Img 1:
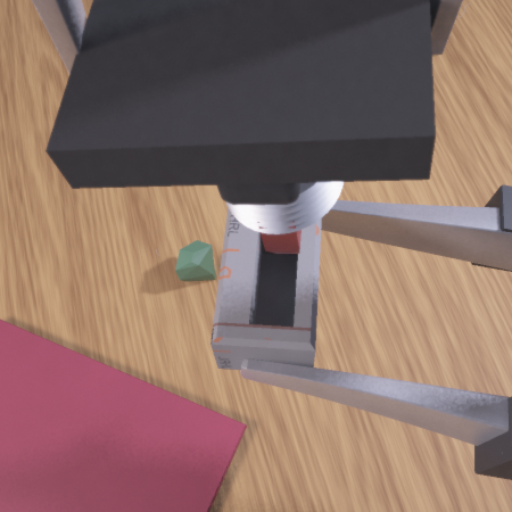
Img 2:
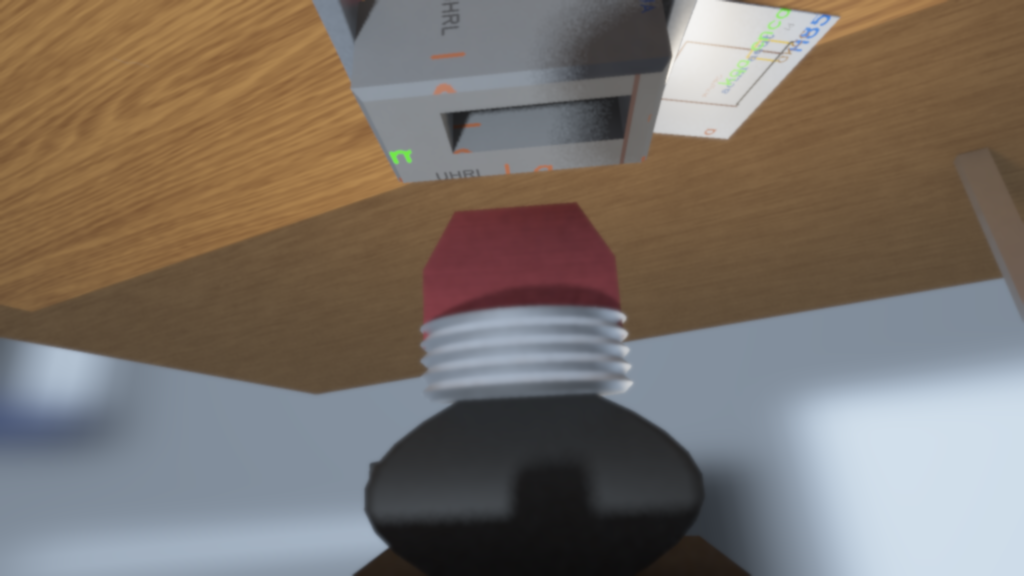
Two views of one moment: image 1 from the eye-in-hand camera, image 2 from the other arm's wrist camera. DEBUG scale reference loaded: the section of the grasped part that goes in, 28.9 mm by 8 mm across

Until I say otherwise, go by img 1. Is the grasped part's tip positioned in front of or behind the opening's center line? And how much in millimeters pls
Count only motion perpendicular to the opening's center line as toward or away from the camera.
4 mm behind

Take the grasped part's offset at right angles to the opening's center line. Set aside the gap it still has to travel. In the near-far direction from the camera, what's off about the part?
It's too far from the camera.

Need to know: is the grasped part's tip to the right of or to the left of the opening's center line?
right

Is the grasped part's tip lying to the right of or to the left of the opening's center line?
right

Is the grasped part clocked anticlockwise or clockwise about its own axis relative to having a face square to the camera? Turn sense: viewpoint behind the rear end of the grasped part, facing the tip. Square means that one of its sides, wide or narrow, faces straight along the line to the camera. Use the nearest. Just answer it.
clockwise

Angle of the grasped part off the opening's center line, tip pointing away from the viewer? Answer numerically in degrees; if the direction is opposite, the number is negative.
-1

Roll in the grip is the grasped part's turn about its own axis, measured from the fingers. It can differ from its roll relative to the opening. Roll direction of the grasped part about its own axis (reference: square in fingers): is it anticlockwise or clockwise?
clockwise

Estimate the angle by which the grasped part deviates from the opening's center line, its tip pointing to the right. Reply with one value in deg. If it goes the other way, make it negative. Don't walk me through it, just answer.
7

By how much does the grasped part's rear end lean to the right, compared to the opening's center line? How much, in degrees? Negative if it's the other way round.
-7

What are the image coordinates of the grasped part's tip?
(291, 221)

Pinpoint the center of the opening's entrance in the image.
(275, 272)

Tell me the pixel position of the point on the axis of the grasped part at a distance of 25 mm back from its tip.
(278, 158)

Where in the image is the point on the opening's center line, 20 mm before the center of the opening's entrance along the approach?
(274, 234)

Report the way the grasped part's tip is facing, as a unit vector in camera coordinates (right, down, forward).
[0.18, 0.45, 0.87]

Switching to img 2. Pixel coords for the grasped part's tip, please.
(516, 213)

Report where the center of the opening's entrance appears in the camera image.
(536, 126)

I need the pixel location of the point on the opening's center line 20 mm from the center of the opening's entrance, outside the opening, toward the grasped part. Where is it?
(543, 223)

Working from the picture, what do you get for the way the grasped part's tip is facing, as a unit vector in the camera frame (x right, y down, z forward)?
[-0.05, -0.97, 0.25]

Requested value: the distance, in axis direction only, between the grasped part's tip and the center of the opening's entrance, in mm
20

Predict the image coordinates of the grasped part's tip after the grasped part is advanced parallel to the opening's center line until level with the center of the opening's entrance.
(511, 113)

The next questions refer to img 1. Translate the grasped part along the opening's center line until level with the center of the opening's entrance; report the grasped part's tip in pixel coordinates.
(291, 259)
